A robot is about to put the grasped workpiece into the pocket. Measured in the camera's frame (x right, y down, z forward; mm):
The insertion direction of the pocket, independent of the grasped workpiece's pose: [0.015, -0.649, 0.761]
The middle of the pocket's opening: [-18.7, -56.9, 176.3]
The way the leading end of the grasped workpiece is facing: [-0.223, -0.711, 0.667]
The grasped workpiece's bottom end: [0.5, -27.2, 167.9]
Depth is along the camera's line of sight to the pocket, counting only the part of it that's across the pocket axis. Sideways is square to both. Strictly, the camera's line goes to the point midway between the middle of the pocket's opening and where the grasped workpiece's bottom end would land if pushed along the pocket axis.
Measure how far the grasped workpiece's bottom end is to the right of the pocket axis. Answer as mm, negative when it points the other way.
21.9

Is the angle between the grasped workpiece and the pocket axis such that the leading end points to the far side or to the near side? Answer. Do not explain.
Near side

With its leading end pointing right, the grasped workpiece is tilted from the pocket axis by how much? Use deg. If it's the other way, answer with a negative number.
-14

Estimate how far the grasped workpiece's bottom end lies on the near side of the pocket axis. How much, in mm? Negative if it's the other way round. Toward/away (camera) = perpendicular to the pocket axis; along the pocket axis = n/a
-14.2
